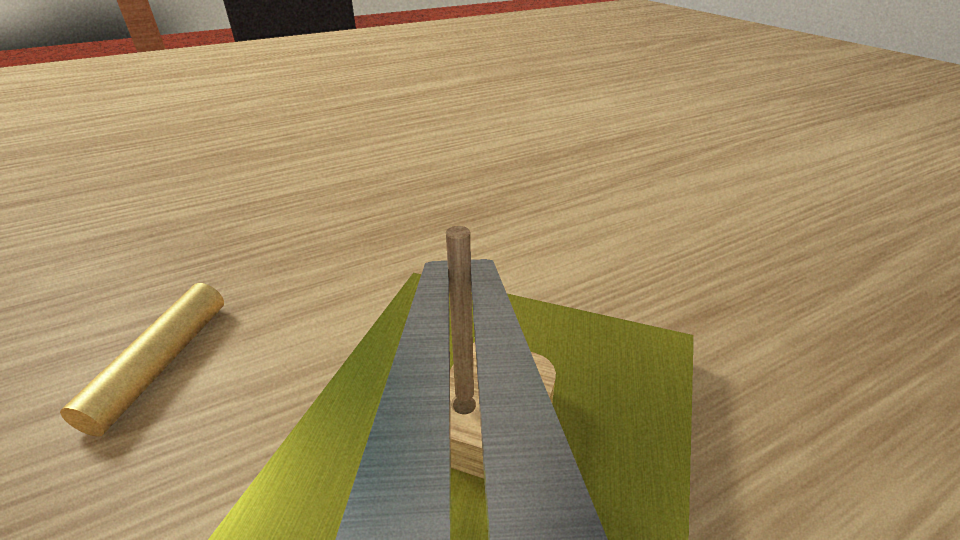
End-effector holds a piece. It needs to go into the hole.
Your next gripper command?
It's lined up and straight, so push it straight in.
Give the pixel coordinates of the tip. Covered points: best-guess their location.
(464, 393)
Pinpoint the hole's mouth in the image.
(464, 403)
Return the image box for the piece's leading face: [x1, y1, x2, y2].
[455, 385, 474, 401]
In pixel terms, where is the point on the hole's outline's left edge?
(452, 404)
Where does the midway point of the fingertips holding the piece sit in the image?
(459, 266)
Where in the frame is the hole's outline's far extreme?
(464, 394)
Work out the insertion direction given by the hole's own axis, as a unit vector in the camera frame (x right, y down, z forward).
[0.01, 0.80, 0.60]
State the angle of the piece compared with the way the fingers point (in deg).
89 degrees
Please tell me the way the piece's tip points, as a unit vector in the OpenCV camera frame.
[0.01, 0.80, 0.60]
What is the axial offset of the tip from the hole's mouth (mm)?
6.1 mm
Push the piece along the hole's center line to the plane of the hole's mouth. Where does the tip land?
(465, 404)
